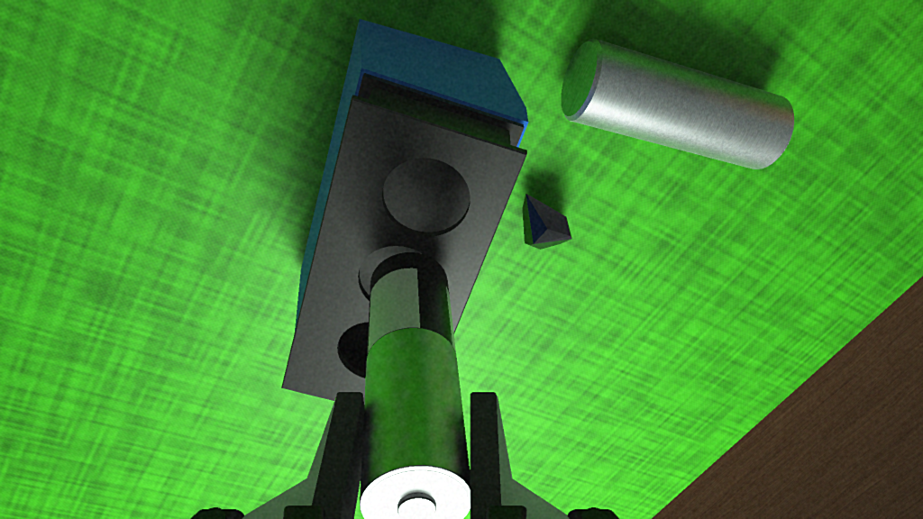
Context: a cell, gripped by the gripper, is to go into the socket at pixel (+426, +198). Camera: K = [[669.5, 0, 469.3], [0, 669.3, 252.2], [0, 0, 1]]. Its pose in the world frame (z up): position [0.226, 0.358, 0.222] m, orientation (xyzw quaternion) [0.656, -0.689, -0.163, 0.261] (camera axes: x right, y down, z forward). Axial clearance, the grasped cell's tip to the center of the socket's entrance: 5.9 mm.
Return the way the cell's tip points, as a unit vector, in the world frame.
[-0.03, -0.05, -1.00]
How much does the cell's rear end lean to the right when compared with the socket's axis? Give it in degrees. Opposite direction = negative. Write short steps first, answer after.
Tip at (409, 283)
50 mm back along its center line: (414, 422)
If it were straight, that would be at (386, 419)
The difference has a component of 28.2 px to the right
At about 4.78 px/mm, that's 28.2 / 4.78 = 5.9 mm
Its rear end leans asin(5.9 / 50) = 7° that way, so its tip points to the left
So: 7
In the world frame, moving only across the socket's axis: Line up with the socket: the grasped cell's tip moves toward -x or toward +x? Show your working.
Move to the right ≈ 0.6 mm, along [-0.19, -0.97, 0.17]
Move further from the camera ≈ -23.5 mm, along [-0.98, 0.19, 0.02]
x: 0.6 × -0.19 + -23.5 × -0.98 = 22.9 mm
So: +x
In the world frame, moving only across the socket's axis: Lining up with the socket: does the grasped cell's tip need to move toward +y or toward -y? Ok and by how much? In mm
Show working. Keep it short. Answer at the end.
Move to the right ≈ 0.6 mm, along [-0.19, -0.97, 0.17]
Move further from the camera ≈ -23.5 mm, along [-0.98, 0.19, 0.02]
y: 0.6 × -0.97 + -23.5 × 0.19 = -5.0 mm
So: -y, 5.0 mm
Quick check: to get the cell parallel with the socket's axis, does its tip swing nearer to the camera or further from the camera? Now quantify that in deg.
0 deg
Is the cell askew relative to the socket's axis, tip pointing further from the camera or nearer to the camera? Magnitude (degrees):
0 deg
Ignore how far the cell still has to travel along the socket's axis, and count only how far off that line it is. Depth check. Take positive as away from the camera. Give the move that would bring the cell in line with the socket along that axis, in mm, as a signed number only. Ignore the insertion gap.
-23.5
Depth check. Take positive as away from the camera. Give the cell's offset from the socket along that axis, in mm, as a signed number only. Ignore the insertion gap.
+23.5
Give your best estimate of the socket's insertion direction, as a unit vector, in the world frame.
[-0.06, -0.16, -0.98]
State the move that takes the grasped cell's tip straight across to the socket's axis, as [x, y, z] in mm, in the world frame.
[22.9, -5.1, -0.4]
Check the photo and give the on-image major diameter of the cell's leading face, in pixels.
77 px
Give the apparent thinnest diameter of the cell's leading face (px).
62 px
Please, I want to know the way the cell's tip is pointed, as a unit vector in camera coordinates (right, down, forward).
[-0.10, -0.55, 0.83]
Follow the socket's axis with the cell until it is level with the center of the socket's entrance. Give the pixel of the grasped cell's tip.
(411, 271)
